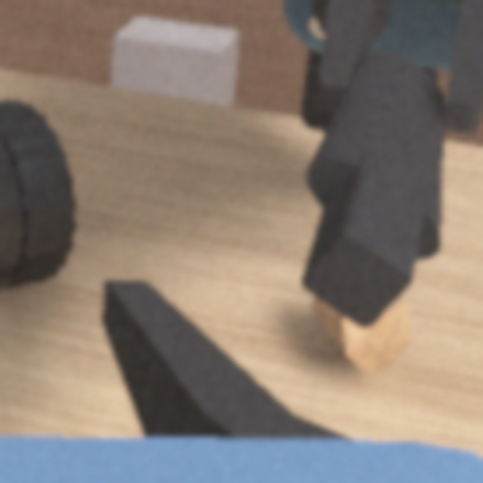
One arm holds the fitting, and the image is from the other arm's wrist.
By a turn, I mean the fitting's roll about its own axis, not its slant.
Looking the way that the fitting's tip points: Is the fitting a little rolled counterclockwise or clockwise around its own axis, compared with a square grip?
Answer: Counterclockwise

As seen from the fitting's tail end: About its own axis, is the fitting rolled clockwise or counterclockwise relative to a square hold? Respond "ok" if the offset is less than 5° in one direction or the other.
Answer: Counterclockwise
